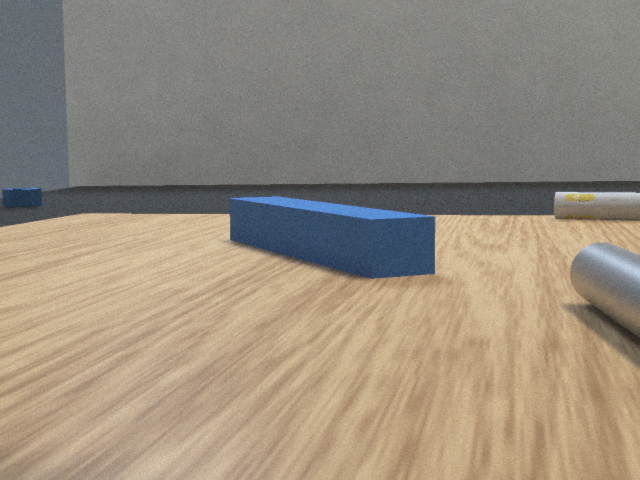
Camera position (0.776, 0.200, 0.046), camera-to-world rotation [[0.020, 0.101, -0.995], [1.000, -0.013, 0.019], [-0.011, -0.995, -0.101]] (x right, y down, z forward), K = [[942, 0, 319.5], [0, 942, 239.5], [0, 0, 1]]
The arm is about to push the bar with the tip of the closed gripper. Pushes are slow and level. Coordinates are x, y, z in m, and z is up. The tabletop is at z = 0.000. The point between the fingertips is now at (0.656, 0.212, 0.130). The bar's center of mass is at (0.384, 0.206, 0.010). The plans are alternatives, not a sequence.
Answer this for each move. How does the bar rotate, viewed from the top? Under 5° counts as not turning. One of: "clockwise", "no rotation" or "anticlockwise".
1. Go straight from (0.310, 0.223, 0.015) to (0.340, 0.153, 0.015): anticlockwise
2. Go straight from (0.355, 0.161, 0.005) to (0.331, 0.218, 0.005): clockwise
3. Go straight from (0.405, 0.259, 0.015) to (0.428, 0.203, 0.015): clockwise
